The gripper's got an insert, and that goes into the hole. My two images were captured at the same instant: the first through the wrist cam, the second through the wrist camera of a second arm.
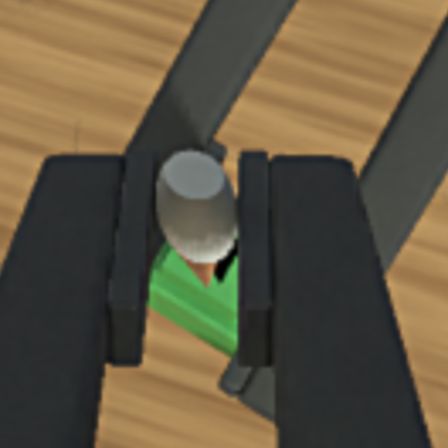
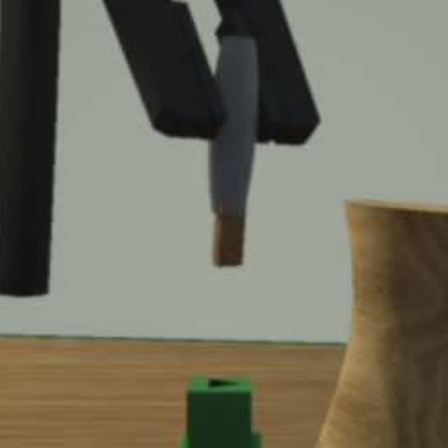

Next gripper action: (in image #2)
Swing the insert's rear end 4° left, pivoting on its leading end. Twist it 12° clockwise, as seen from its rear end. Shift the insert 0.6 mm left and 3.7 mm toward the camera. Then guide it straight in.
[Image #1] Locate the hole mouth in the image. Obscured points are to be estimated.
(220, 253)
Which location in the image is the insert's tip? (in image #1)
(202, 259)
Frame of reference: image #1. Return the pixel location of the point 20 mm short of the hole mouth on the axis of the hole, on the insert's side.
(229, 220)
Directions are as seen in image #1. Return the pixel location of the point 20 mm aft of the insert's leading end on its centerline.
(197, 211)
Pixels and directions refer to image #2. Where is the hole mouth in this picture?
(219, 383)
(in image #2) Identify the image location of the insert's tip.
(223, 265)
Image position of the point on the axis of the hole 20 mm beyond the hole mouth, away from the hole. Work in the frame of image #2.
(219, 243)
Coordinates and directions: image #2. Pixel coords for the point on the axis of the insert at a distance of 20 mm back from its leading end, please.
(232, 126)
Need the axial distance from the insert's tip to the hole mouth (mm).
16.4 mm
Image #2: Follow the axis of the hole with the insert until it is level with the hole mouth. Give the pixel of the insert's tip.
(224, 376)
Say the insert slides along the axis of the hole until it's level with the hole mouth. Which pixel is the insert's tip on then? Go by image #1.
(197, 282)
